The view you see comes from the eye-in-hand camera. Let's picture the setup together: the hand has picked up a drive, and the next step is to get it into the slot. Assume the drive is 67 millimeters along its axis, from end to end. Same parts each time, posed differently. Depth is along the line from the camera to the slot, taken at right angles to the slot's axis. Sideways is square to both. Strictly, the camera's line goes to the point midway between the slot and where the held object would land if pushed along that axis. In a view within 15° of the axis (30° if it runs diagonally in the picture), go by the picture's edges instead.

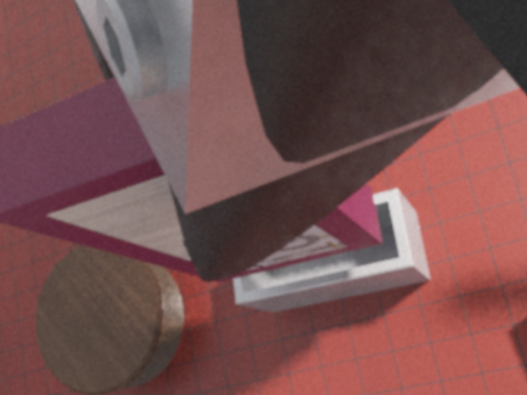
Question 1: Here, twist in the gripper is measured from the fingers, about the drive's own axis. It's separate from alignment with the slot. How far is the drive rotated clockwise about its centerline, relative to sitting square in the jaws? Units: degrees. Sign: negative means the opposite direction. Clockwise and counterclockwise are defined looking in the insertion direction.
20
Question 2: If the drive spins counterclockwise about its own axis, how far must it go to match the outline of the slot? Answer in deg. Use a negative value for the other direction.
0
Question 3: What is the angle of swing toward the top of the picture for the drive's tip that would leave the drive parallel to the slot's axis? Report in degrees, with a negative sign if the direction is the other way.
0
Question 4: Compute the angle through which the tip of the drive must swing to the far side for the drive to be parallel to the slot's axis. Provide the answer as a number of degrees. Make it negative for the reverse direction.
0
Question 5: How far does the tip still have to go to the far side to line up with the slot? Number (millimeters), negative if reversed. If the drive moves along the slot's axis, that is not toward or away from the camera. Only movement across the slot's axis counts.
0.4
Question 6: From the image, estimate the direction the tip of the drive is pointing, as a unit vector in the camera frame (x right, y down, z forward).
[0.47, 0.13, 0.87]

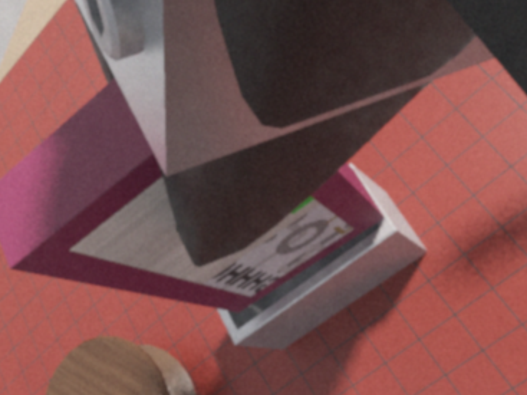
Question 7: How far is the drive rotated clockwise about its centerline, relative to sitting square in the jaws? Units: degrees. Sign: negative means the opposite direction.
0
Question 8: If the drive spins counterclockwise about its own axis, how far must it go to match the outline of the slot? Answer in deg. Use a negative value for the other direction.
2
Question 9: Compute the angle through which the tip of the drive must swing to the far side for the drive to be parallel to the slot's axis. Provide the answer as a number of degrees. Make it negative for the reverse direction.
-5
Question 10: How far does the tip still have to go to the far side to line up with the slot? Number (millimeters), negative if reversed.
0.9
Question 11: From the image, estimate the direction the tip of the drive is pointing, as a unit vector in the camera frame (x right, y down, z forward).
[0.47, 0.13, 0.87]

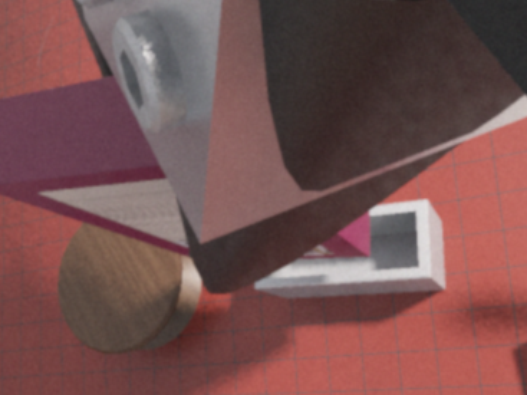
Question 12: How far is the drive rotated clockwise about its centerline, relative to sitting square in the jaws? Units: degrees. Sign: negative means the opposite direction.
31
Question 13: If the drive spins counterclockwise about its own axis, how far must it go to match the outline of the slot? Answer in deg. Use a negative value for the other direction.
2
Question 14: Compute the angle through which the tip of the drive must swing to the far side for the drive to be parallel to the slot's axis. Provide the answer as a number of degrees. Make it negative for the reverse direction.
-1
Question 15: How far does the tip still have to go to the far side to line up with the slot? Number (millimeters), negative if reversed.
-4.1
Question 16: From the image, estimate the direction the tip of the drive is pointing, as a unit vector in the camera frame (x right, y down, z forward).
[0.44, 0.13, 0.89]

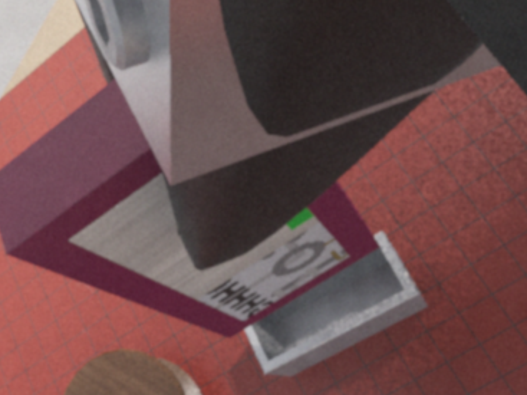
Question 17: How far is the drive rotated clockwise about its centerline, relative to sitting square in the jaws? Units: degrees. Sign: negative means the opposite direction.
0
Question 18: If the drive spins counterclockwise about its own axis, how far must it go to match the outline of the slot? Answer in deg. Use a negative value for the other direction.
-3
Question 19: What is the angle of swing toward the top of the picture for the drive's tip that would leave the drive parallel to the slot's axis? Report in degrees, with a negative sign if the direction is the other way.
3
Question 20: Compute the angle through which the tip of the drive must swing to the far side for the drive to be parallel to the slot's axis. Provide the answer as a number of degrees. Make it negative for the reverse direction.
4
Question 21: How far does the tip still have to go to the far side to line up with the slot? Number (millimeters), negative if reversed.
-1.6
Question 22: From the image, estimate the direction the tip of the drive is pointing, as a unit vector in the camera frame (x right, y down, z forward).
[0.44, 0.24, 0.87]
